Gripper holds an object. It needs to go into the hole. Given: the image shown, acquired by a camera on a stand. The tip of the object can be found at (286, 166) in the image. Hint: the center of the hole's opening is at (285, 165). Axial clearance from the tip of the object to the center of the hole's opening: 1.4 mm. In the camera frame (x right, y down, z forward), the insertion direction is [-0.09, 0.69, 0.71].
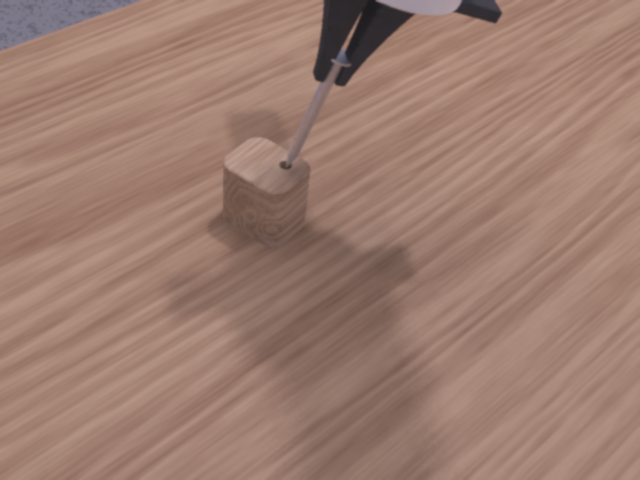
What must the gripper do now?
Tilt the object's rear end 16.9° left and 3.4° to the near side, pivoting on its tip. Shift the object 1 mm left and 3 mm to the far side. Then guide it straight in.
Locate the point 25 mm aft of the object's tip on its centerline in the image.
(305, 126)
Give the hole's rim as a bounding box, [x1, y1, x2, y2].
[278, 160, 292, 169]
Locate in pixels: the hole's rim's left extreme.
(278, 164)
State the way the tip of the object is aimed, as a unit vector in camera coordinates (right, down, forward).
[-0.38, 0.68, 0.63]
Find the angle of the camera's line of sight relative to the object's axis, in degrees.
54.3
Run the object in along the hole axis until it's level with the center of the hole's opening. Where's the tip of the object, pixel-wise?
(286, 169)
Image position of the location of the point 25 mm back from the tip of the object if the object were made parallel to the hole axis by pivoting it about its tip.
(289, 125)
